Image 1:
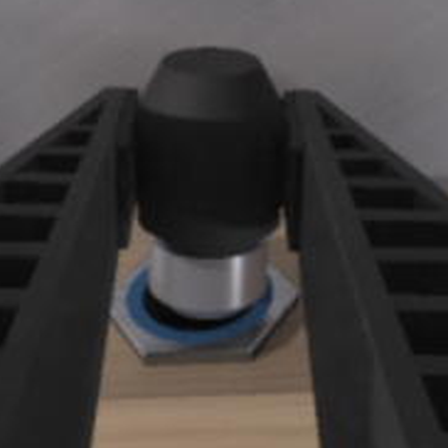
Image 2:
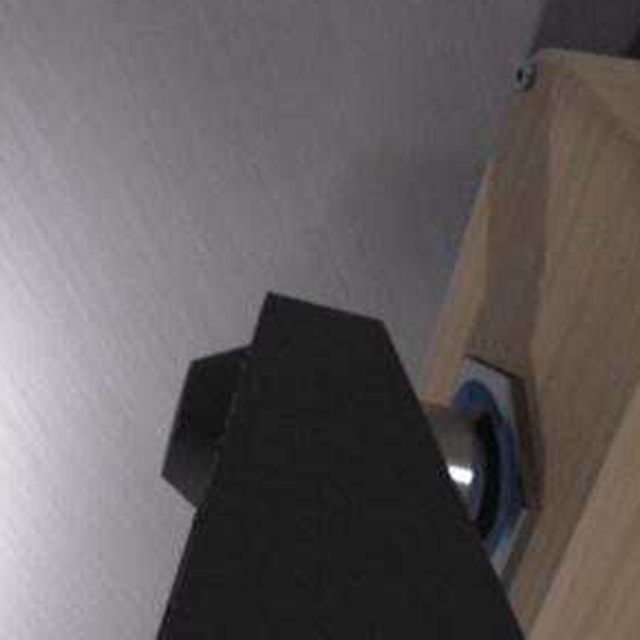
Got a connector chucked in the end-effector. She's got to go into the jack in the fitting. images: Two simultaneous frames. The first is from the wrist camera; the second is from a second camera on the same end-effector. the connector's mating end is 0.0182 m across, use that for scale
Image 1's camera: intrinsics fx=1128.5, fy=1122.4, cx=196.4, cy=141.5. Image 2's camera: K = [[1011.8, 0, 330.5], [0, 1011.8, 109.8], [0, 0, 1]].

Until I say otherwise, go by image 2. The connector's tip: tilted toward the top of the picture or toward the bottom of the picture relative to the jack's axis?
Down
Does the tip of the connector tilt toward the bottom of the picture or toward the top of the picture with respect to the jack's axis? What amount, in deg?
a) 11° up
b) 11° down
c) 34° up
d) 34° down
b
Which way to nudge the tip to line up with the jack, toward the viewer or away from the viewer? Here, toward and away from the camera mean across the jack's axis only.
Away
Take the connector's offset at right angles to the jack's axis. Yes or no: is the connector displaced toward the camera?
Yes
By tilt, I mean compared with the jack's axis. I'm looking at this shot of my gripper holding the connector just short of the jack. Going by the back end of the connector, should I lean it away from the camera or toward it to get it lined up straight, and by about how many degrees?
Toward the camera, 4°
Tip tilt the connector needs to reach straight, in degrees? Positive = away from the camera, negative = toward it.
+4°
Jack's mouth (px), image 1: (199, 294)
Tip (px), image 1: (207, 297)
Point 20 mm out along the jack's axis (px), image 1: (188, 190)
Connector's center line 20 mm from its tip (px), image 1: (209, 179)
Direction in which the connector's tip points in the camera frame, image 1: [-0.01, 0.93, 0.36]
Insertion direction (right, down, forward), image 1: [0.08, 0.85, 0.51]
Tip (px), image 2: (466, 485)
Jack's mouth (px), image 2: (473, 470)
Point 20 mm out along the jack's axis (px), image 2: (329, 465)
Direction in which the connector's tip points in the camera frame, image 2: [0.96, 0.26, 0.12]
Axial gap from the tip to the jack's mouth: 3 mm
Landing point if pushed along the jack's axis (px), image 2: (485, 486)
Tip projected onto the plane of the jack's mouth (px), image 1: (208, 310)
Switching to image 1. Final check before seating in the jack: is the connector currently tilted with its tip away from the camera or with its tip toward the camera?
It is tilted with its tip 10° toward the camera.
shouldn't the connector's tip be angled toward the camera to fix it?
no
